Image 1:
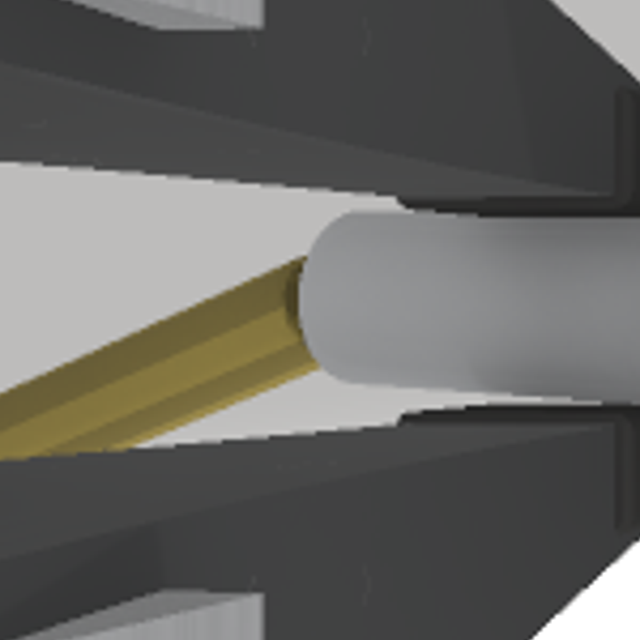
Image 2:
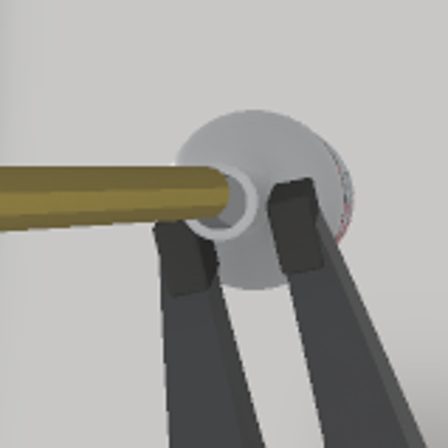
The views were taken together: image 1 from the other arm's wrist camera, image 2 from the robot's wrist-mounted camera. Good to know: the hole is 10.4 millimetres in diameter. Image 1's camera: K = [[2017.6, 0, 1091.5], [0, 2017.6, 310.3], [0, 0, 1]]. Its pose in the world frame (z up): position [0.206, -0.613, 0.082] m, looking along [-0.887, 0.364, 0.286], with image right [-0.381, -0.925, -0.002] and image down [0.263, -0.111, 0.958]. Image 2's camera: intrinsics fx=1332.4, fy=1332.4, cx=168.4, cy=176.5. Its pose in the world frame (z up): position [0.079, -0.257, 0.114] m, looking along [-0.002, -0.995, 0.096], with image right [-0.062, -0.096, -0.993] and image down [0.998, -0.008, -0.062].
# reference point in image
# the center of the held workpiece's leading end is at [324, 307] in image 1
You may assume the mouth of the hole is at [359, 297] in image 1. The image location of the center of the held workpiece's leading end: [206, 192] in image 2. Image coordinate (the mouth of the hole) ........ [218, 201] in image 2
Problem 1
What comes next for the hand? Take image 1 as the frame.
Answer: Tilt the held workpiece's rear end 20° toward the top of the picture and 4° to the near side, pivoting on its tip. Move the held workpiece 1.0 mm toward the top of the picture and 1.9 mm to the near side. Then slide it straight in.
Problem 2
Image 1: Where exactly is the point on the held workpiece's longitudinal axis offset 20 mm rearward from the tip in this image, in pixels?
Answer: [164, 377]
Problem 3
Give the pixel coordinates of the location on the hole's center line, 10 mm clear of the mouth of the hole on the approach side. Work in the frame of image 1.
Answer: [265, 292]
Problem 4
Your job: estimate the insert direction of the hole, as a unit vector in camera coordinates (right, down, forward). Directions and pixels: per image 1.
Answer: [0.92, 0.04, -0.38]
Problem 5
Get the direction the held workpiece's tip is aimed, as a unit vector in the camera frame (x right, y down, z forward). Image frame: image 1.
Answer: [0.86, -0.30, -0.42]
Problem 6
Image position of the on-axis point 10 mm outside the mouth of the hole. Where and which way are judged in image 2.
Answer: [211, 201]
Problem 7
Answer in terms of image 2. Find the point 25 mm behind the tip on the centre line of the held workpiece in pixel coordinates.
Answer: [133, 194]
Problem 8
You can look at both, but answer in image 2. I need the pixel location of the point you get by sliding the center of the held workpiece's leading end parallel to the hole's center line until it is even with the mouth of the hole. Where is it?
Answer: [210, 192]
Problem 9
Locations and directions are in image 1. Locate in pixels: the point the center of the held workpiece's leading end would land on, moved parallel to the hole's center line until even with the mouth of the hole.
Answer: [375, 310]
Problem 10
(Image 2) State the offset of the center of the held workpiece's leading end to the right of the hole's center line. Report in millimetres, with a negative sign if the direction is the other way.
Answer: -1.4
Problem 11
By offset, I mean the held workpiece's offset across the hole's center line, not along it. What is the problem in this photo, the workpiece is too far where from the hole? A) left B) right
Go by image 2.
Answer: A
